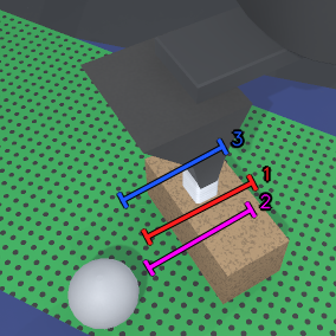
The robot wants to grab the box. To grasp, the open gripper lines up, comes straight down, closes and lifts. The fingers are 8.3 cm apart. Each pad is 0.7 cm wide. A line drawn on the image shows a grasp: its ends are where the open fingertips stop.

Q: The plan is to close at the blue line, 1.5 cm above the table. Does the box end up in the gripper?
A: Yes
